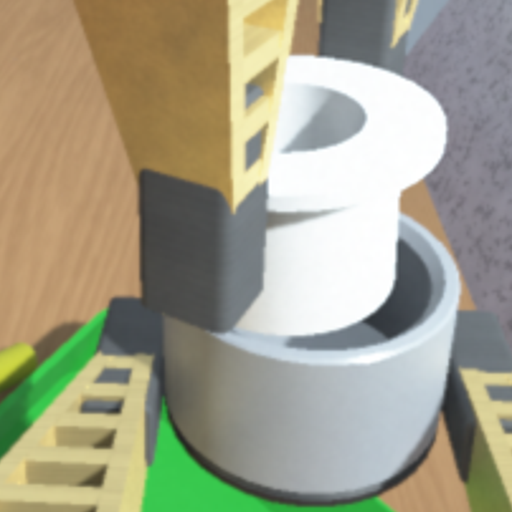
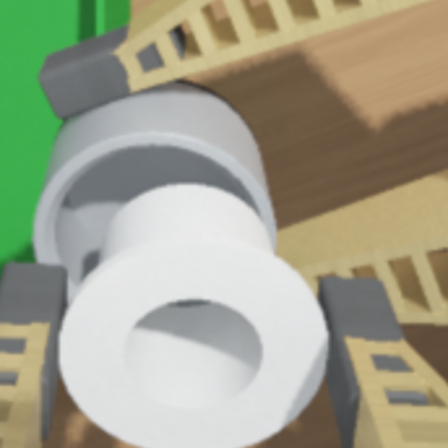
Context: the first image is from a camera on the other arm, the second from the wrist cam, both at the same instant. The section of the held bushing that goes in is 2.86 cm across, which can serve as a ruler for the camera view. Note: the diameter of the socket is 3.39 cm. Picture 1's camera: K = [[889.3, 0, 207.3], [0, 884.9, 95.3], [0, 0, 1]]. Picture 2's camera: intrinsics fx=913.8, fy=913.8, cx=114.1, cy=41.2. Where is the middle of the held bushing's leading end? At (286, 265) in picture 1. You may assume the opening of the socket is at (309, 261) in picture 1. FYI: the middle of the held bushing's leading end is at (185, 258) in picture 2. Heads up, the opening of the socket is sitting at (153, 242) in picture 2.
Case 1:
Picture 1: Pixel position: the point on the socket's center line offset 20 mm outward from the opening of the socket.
(318, 135)
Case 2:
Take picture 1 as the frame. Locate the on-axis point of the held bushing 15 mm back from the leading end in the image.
(285, 168)
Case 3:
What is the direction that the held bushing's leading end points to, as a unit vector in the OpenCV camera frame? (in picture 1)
[0.04, 0.91, 0.42]
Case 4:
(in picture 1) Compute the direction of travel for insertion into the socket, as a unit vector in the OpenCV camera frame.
[-0.01, 0.91, 0.42]
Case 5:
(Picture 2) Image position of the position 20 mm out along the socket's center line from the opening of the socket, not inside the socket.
(153, 317)
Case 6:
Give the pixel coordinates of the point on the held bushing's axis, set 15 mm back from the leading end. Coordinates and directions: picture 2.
(190, 318)
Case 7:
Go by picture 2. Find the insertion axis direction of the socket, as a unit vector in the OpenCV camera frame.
[0.05, -0.35, 0.94]
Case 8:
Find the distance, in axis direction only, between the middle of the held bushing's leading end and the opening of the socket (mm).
2
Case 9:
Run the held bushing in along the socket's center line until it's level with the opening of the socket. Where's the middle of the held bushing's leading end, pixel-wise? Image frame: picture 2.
(184, 251)
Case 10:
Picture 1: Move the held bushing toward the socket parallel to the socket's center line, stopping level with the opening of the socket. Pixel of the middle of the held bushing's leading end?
(285, 278)
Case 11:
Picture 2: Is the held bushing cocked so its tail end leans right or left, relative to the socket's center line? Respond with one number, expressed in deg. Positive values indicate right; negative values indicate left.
+1
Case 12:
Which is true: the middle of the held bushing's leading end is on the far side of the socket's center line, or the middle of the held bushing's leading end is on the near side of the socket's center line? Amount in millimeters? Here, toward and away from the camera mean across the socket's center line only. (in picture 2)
2 mm to the far side
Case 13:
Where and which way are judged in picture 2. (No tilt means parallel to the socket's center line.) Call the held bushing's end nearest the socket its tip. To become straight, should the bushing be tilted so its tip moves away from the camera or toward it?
It should be tilted so its tip moves away from the camera.
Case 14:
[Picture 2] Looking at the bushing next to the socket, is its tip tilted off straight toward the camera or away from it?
Its tip is tilted off toward the camera.
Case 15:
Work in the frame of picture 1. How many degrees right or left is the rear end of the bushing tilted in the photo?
3° left.
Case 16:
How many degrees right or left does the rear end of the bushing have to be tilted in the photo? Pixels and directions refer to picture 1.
3° right.
